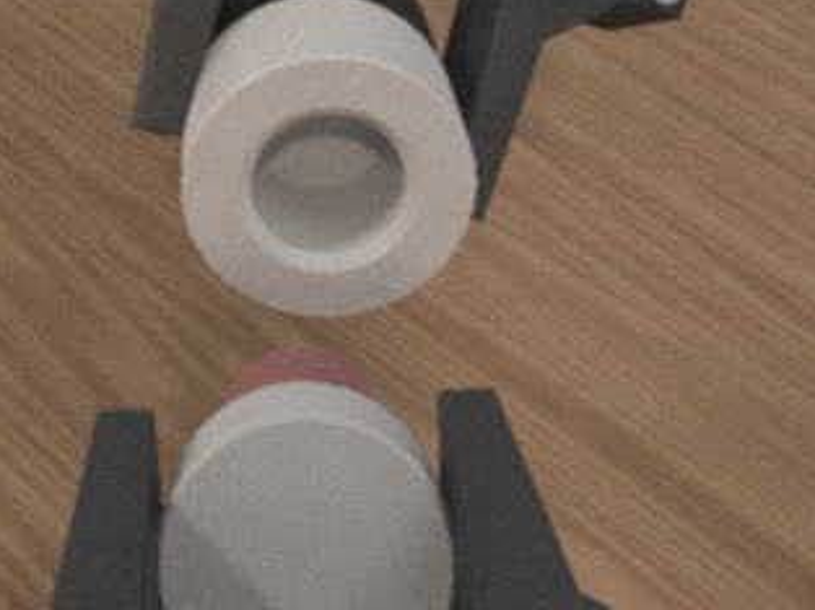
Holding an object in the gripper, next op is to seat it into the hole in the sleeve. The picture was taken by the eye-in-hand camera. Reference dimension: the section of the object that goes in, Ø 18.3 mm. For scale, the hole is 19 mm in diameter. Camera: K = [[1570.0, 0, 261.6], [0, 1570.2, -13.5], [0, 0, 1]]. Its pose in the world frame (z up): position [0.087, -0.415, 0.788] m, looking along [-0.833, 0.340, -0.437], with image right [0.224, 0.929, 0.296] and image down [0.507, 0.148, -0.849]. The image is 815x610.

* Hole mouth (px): (329, 191)
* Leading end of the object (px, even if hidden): (299, 428)
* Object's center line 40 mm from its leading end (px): (304, 536)
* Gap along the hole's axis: 21 mm
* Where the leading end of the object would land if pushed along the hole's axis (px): (290, 324)
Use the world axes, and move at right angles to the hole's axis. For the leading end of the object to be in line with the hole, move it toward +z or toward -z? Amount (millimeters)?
+z, 19 mm
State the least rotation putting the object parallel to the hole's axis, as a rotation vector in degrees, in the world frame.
[4, 21, 9]
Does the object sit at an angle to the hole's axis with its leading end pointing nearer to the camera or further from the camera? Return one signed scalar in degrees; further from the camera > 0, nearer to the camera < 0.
23
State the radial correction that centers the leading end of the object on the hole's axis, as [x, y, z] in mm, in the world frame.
[-2.5, -0.5, 18.8]
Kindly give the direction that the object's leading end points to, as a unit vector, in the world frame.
[-0.80, 0.36, -0.47]
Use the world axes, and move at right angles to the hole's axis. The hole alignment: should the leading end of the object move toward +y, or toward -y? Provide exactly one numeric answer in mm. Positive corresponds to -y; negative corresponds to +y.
1
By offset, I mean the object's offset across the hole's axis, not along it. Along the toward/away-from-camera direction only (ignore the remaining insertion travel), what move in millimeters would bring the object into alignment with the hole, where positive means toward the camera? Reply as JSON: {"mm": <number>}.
{"mm": 18}
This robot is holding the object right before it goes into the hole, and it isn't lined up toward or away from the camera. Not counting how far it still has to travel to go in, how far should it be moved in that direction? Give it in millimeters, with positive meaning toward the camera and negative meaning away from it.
+18 mm
